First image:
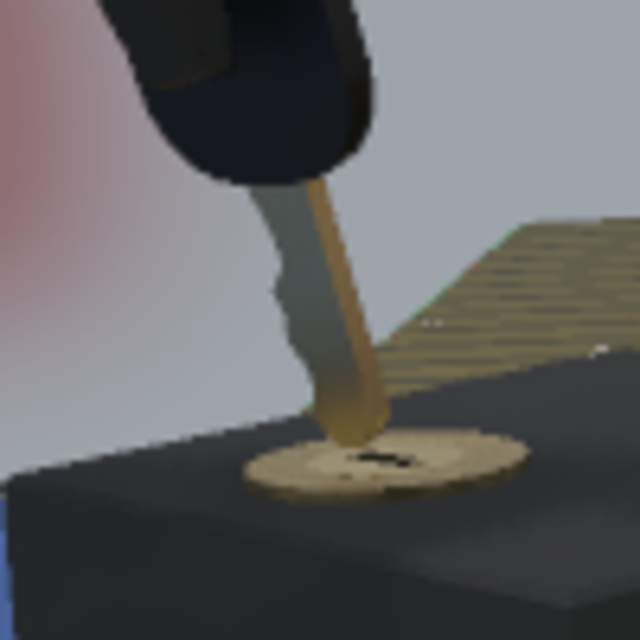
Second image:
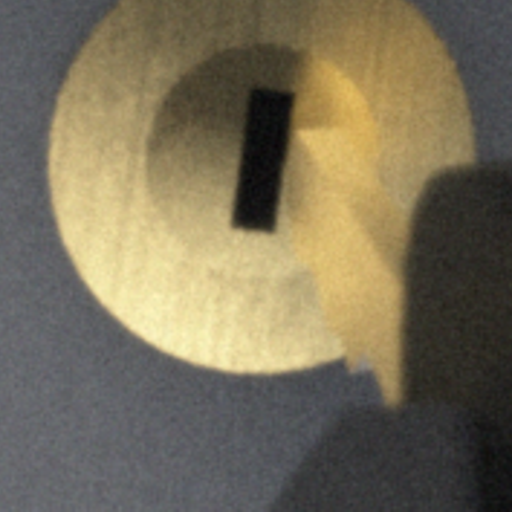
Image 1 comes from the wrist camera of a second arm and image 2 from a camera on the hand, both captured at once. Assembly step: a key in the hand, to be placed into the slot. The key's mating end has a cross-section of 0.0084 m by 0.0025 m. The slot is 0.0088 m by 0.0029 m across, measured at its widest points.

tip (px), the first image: (358, 443)
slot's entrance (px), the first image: (385, 459)
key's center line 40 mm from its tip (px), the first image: (237, 32)
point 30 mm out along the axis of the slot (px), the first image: (361, 136)
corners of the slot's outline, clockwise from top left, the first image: (344, 457), (368, 451), (428, 462), (403, 467)
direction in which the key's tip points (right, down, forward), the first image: [0.28, 0.93, 0.25]
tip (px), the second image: (305, 182)
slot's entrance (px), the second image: (262, 160)
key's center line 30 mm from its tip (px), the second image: (464, 433)
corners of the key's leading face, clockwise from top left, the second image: (285, 163), (326, 159), (325, 200), (285, 204)
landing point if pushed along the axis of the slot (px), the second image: (306, 171)
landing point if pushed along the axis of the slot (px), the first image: (360, 464)
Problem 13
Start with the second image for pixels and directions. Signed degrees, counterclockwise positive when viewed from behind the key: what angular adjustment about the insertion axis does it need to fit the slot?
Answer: -8
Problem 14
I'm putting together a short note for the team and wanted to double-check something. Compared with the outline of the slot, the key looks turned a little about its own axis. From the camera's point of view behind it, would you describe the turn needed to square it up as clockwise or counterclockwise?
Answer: Clockwise
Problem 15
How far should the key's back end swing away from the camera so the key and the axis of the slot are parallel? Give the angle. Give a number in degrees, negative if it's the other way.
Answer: -1
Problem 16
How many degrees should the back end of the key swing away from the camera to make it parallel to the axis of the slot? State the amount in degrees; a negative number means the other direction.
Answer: -1
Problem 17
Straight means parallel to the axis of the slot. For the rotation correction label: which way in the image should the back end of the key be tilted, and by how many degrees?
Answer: Left, 14°
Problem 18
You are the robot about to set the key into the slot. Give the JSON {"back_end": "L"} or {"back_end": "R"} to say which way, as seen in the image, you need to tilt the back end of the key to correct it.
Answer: {"back_end": "L"}
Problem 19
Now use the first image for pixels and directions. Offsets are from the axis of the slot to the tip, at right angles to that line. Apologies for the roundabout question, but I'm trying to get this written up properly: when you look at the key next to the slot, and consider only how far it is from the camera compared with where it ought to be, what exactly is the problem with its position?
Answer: It's too close to the camera
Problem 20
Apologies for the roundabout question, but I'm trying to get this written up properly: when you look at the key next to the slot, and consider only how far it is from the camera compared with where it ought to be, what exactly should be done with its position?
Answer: Move it farther from the camera
